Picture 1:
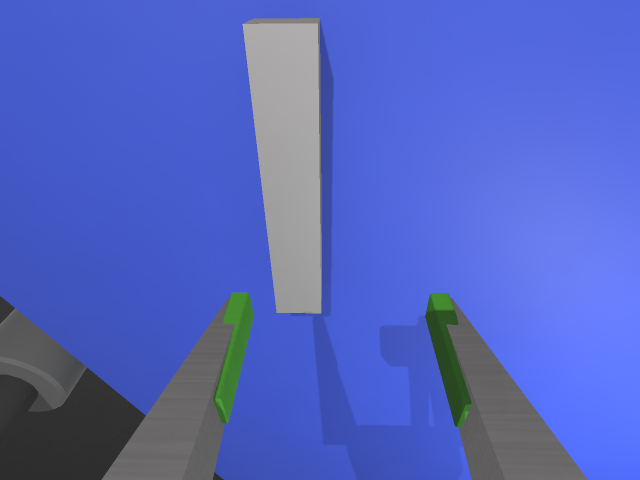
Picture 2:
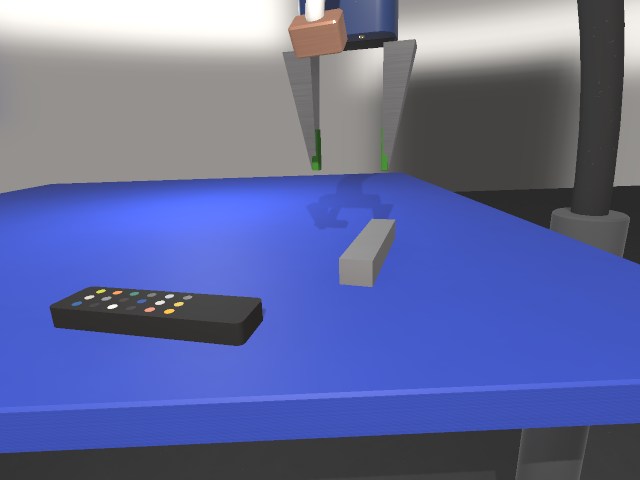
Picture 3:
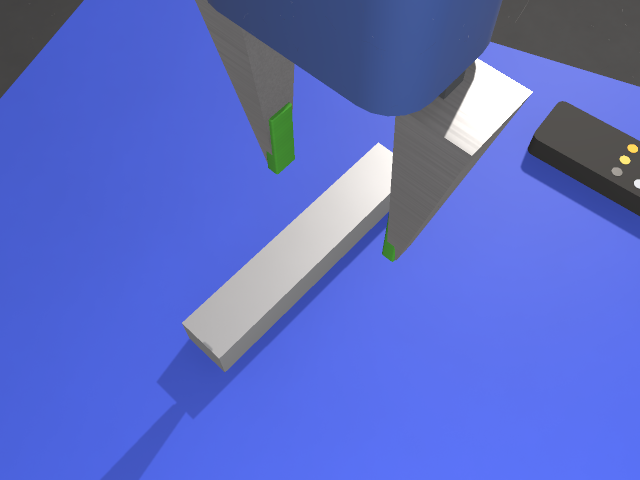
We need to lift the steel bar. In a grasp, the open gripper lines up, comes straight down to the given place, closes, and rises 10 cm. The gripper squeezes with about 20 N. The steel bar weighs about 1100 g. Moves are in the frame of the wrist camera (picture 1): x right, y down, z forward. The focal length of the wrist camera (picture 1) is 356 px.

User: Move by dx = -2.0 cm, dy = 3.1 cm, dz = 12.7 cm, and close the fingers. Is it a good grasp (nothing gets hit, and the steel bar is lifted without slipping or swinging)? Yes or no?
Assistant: No

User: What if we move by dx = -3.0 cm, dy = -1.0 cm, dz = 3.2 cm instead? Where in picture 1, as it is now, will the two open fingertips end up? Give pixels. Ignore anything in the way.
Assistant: [203, 273] and [345, 273]

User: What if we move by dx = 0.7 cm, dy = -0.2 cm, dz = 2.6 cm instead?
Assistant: [277, 289] and [424, 289]
